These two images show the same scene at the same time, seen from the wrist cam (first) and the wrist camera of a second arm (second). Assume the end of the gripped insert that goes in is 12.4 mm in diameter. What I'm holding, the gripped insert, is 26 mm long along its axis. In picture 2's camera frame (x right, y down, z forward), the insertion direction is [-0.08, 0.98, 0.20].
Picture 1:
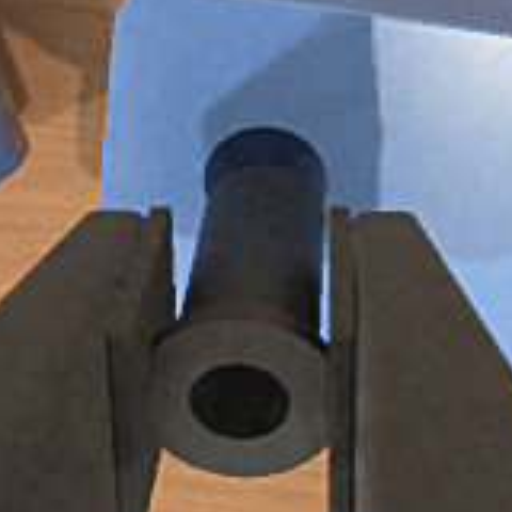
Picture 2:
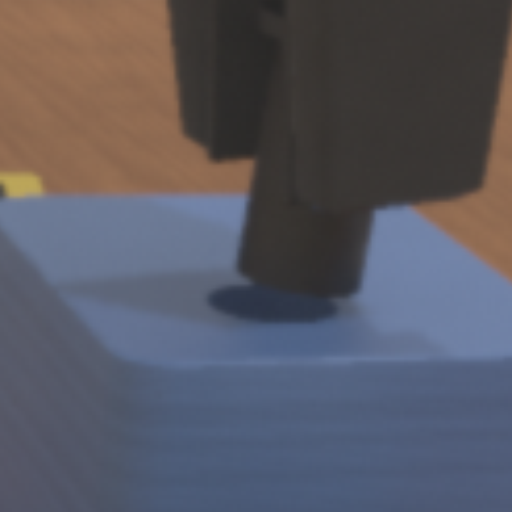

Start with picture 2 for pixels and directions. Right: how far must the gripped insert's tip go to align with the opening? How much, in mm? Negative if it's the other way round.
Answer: -2
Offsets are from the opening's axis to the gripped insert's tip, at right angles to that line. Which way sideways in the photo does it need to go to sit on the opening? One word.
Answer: left
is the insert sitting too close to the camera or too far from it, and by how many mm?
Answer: too far from the camera, 1 mm
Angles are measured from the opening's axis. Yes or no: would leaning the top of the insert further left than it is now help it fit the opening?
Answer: yes
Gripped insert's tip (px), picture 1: (265, 217)
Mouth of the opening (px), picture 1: (265, 183)
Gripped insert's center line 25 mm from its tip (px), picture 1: (240, 396)
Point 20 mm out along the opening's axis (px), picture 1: (250, 292)
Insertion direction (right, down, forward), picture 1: [0.01, -0.36, 0.93]
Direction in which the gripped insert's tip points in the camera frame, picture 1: [0.03, -0.45, 0.89]
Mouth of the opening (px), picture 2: (272, 303)
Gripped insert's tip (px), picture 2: (297, 278)
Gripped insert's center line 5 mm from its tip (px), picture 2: (307, 228)
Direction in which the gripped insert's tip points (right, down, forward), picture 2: [-0.18, 0.97, 0.17]
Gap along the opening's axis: 2 mm
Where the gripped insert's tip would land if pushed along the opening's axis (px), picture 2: (295, 301)
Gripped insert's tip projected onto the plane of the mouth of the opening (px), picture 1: (266, 206)
